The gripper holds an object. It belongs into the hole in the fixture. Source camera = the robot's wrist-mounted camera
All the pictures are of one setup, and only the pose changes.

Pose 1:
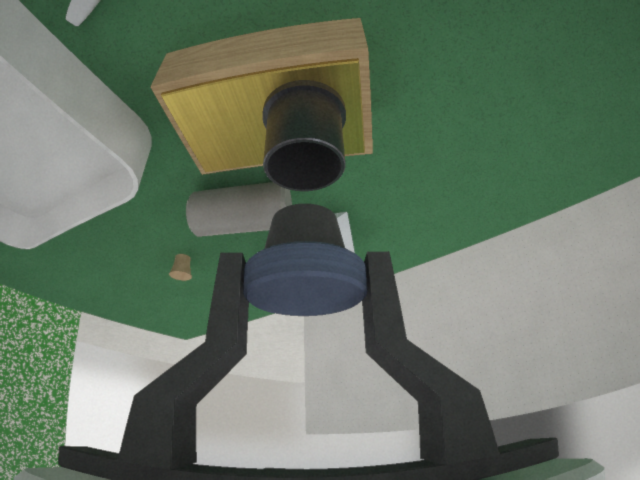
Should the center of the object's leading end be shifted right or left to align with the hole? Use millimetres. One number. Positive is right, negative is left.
0.0
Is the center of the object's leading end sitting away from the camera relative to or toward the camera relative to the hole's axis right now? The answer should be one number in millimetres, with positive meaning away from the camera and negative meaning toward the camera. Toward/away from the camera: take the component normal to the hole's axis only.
0.0
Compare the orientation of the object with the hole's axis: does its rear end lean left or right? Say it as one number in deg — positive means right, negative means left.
0.0
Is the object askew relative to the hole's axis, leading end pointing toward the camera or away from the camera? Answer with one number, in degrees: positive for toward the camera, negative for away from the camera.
0.0
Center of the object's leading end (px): (304, 221)

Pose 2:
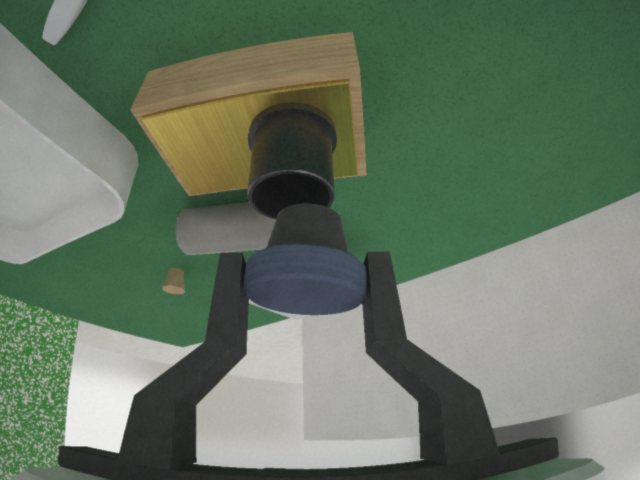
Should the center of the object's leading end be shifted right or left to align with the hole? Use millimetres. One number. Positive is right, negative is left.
-5.6
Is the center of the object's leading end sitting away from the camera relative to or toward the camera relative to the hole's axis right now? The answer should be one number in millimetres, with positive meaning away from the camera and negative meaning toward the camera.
-0.4
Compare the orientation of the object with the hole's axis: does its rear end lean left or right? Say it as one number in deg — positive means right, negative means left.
-3.9
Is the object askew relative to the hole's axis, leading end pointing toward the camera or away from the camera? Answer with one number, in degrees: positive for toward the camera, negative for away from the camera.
2.0
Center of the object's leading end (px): (309, 221)

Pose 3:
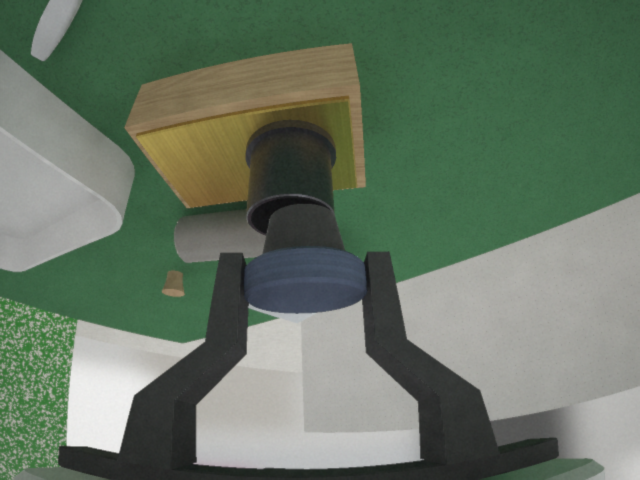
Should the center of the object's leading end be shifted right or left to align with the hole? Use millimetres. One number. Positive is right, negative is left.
-3.6
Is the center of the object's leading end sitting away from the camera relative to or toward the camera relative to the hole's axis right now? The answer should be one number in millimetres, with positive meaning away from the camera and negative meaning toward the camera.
-3.7
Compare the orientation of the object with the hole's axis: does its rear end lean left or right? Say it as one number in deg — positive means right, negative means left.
1.1
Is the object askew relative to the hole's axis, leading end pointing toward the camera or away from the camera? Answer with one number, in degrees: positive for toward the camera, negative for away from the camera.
2.4
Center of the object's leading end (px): (302, 220)

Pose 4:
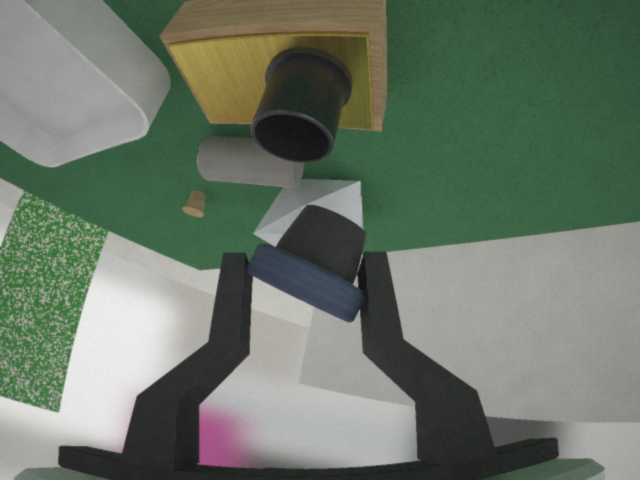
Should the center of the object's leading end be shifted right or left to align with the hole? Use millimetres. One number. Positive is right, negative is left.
-18.9
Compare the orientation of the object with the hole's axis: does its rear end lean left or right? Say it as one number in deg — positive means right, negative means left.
-13.4
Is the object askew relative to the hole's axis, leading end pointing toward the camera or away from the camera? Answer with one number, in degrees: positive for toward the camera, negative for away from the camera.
11.9
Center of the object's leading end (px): (335, 221)

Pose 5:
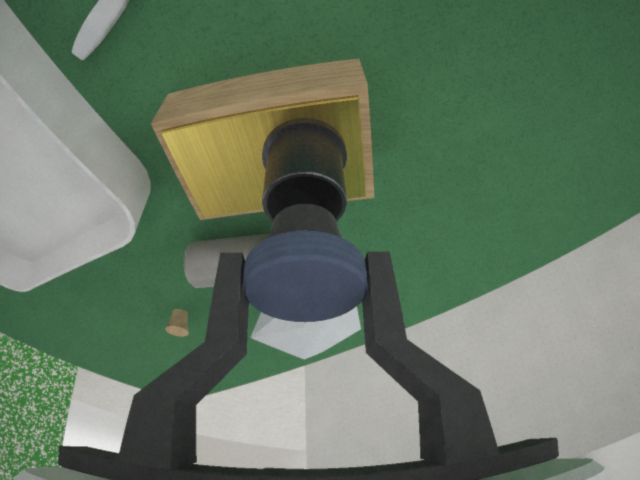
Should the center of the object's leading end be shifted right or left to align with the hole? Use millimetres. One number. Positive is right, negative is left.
0.0
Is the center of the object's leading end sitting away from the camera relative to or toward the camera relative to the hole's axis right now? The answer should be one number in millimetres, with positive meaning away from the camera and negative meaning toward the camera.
0.2
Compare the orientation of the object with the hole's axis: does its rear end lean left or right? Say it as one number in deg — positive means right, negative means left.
0.0
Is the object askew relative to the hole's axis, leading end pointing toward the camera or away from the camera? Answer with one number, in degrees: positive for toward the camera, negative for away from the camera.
0.0
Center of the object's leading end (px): (304, 226)

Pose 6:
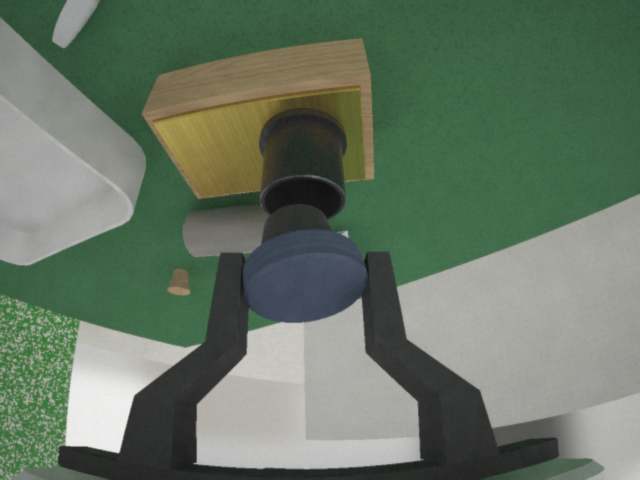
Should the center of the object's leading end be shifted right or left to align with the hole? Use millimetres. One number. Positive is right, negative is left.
2.4
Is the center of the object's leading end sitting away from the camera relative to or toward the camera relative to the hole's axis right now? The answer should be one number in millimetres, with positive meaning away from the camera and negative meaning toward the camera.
0.3
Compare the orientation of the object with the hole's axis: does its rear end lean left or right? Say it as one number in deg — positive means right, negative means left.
7.9
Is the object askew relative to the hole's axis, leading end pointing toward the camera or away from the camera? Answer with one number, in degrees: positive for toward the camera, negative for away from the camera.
-11.2
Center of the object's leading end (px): (295, 227)

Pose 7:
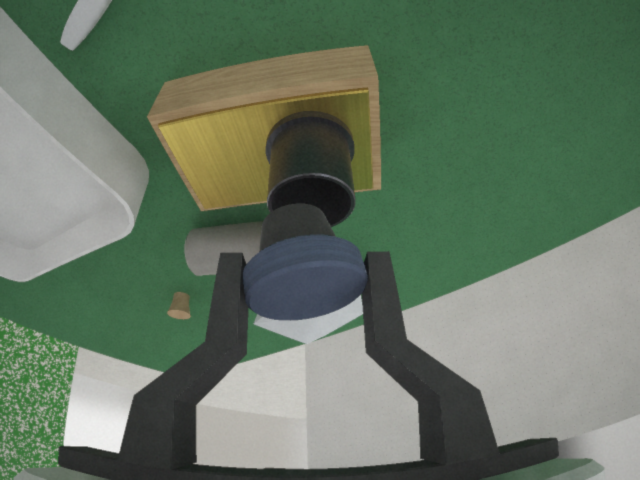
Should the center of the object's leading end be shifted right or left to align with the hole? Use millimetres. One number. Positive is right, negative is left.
5.4
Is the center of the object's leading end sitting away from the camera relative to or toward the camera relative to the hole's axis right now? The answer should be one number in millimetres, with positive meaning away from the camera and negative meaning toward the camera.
2.0
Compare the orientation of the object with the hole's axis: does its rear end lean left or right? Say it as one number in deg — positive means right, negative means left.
9.5
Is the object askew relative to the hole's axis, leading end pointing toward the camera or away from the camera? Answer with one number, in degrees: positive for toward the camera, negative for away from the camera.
0.2
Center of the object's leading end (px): (293, 224)

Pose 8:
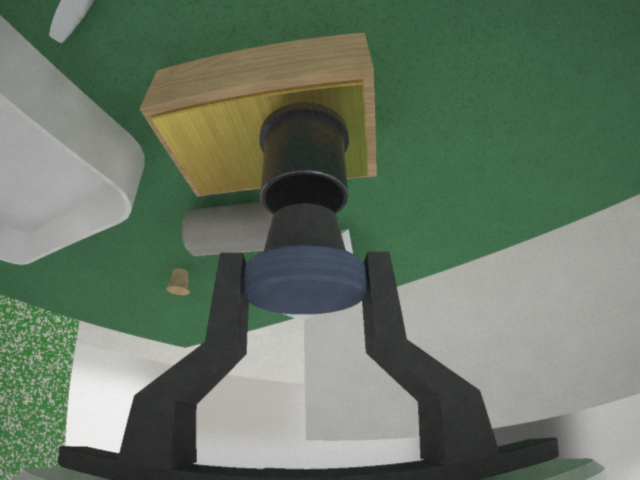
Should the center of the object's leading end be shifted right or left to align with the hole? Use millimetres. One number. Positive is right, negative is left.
0.0
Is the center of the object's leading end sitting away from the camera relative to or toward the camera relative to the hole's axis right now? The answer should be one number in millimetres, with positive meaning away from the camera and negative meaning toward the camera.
0.0
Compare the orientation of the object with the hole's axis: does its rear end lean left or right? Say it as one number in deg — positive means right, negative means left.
0.1
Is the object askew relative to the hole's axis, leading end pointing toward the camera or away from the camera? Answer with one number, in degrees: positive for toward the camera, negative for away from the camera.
2.5
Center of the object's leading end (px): (304, 220)
